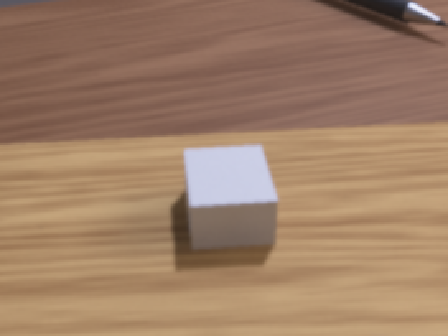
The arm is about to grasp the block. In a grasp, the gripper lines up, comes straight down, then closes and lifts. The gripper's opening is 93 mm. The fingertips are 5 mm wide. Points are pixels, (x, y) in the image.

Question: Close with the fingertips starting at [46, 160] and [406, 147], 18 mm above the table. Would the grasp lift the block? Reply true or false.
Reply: false
